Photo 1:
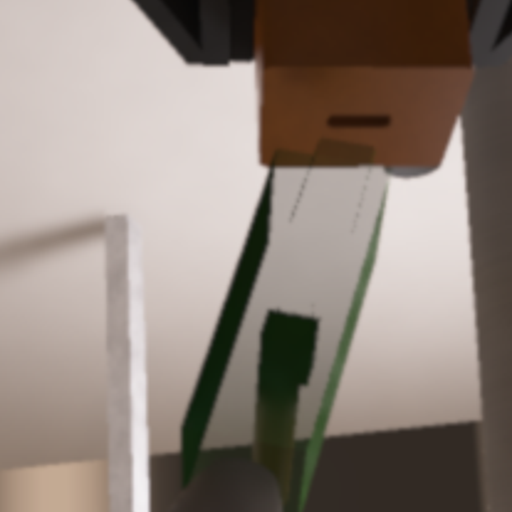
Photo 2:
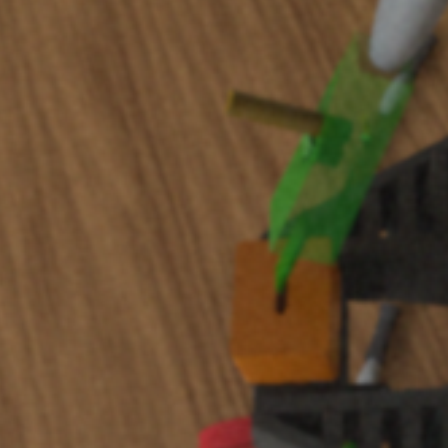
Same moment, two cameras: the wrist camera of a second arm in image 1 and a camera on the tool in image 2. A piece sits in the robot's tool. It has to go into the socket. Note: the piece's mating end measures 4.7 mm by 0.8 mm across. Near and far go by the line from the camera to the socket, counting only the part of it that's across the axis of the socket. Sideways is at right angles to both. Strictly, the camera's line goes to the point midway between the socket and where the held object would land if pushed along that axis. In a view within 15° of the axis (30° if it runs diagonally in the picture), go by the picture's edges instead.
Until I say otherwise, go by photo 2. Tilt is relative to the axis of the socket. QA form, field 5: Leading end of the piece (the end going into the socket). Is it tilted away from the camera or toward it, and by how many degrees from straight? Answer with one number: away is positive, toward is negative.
-5°

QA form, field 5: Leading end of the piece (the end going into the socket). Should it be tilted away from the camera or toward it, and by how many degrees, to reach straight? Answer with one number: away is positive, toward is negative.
5°

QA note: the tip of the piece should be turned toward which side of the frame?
Right

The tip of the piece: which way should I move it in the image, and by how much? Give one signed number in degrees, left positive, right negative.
-30°

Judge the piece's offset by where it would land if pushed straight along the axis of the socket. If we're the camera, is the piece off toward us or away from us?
away from us

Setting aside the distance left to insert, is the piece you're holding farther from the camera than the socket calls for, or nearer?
Farther
